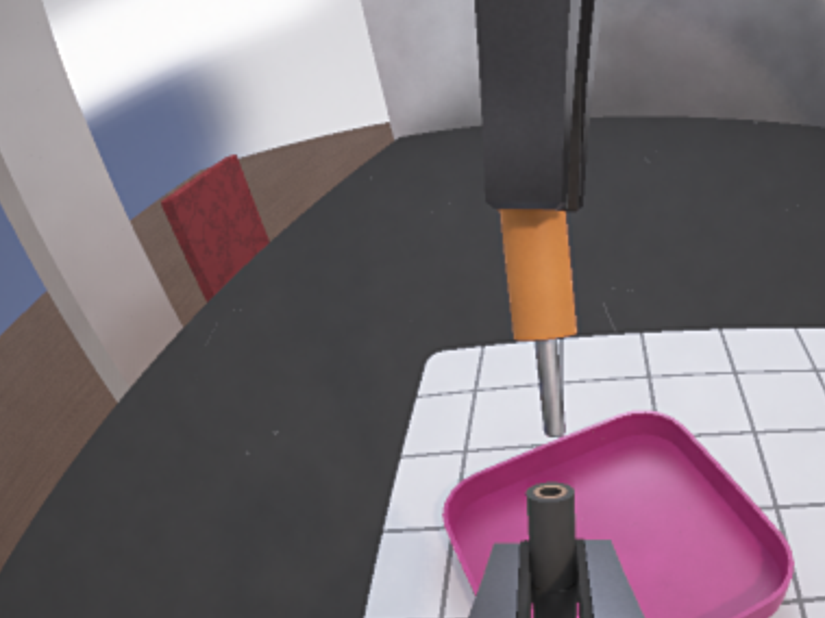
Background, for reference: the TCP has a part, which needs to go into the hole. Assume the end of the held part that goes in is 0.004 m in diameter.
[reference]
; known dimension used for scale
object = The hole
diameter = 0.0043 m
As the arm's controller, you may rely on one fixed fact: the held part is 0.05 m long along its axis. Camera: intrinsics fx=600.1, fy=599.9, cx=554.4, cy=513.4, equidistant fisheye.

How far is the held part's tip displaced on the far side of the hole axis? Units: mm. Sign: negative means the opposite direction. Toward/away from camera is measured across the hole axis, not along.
-0.3

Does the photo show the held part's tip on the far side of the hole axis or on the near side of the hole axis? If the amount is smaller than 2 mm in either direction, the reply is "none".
none

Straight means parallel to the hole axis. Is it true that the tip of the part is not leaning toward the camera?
No

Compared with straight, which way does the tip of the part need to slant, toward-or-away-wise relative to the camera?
Away from the camera

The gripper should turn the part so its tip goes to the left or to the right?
So the tip goes to the left.

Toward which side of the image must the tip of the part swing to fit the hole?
Left

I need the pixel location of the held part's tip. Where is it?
(555, 435)

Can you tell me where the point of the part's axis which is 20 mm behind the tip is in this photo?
(544, 324)

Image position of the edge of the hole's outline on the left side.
(538, 492)

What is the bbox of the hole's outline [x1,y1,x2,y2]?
[538, 487, 561, 496]

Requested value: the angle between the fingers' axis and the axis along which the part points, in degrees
8.4

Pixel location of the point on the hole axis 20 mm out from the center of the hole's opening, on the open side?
(546, 386)

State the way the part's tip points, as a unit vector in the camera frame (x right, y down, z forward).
[0.10, 0.91, 0.40]

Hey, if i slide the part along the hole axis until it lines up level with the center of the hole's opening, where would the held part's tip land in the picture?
(557, 492)

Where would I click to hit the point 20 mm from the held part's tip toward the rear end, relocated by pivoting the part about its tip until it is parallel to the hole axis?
(551, 324)
